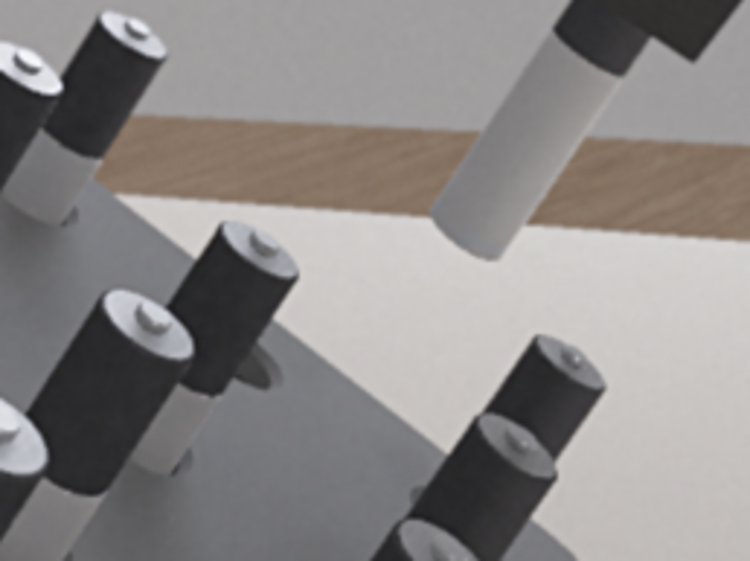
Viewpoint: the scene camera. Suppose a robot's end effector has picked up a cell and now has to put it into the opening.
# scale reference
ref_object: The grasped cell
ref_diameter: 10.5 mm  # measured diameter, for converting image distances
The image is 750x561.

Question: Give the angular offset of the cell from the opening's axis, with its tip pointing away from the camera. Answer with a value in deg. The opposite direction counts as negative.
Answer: 0
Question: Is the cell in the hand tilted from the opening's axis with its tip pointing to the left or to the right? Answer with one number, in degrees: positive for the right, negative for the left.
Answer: 0
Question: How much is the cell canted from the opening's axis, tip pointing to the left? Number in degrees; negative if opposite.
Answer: 0
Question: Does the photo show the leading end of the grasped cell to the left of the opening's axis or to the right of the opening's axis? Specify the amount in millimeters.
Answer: Right, 15.1 mm
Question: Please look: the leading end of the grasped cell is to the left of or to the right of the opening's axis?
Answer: Right
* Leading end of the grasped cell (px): (463, 236)
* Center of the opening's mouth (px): (237, 354)
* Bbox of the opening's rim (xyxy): [199, 324, 276, 384]
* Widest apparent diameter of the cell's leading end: 83 px
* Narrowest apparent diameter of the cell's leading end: 24 px
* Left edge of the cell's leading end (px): (429, 213)
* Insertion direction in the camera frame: [-0.52, 0.84, 0.17]
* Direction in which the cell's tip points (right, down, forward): [-0.52, 0.84, 0.17]
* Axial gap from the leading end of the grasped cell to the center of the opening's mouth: 28.9 mm
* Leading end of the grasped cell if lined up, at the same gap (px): (359, 170)
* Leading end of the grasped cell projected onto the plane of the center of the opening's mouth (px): (339, 420)
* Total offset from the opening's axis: 15.2 mm
